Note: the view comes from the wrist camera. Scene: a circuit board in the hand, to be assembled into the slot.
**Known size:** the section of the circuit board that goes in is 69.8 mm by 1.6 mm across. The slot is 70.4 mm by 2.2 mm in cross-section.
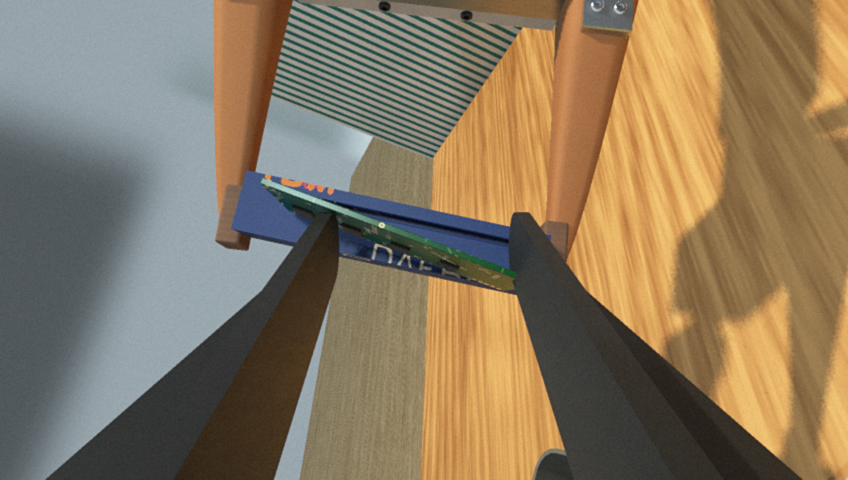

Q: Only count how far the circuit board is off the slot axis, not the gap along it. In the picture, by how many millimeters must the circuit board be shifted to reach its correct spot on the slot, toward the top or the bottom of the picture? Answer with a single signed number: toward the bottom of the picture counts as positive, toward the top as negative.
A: -9.2 mm

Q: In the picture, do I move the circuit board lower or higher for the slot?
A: Move it higher in the picture.

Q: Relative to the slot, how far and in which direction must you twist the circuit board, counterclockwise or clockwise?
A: Twist it 7.9° counterclockwise.

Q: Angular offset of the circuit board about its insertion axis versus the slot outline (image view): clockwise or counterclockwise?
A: clockwise

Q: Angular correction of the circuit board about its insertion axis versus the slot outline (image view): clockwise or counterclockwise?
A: counterclockwise

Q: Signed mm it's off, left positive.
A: 2.4 mm

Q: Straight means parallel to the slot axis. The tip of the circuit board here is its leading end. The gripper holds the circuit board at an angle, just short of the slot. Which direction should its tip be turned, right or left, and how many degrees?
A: Right, 3.5 degrees

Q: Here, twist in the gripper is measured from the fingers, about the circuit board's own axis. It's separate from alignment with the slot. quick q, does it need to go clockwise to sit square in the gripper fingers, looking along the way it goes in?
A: no

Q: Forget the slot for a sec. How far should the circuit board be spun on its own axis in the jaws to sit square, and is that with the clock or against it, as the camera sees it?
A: 20.2 degrees against the clock
